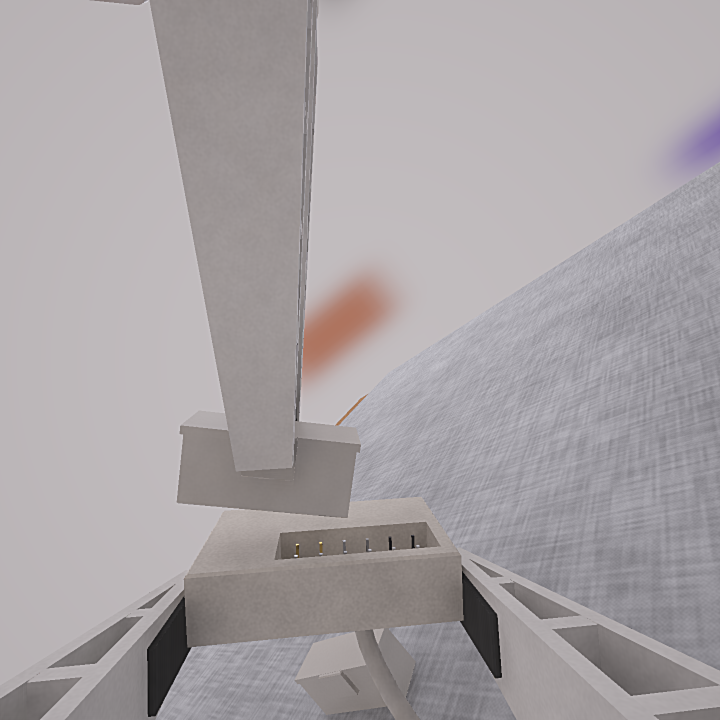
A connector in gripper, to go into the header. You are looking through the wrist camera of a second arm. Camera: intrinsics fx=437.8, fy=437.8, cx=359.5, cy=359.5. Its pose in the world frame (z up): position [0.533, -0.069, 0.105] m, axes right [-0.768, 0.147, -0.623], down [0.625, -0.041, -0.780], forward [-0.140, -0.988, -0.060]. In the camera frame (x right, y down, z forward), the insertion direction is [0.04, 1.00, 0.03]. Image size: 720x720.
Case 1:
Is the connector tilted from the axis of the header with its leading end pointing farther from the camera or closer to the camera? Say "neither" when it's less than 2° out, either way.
farther
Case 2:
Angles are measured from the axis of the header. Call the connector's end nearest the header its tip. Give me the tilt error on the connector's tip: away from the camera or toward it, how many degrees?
Away from the camera, 5°
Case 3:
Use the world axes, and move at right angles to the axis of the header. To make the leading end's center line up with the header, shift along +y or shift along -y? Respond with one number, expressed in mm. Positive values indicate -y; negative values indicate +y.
-1.3
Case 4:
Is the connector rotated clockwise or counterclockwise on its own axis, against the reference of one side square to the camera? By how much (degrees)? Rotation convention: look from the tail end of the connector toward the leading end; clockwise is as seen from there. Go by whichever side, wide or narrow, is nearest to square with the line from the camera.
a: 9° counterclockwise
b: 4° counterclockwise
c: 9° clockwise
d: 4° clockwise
d
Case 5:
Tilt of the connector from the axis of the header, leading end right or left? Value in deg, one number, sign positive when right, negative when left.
-9
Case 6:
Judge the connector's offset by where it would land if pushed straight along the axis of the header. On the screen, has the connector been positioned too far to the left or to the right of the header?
It has been positioned too far to the left.
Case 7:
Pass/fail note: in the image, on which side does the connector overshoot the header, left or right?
Left
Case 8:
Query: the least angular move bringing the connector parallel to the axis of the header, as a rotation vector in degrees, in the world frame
[4, 9, 2]
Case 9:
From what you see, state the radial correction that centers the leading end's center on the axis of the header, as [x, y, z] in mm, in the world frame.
[-17.3, 1.3, -12.8]
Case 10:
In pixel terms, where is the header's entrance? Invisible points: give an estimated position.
[356, 539]
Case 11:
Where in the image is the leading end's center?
[267, 498]
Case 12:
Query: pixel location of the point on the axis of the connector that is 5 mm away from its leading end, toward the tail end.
[269, 478]
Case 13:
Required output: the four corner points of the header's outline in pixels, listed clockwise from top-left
[280, 532], [426, 521], [440, 546], [274, 560]
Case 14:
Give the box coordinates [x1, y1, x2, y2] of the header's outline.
[274, 521, 440, 560]
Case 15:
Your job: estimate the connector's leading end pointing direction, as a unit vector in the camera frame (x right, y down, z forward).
[-0.13, 0.99, 0.09]
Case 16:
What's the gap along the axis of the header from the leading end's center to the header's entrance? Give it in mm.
12.0 mm
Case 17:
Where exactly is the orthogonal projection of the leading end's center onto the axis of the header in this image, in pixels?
[354, 492]
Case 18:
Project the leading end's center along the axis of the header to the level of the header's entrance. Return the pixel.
[269, 546]
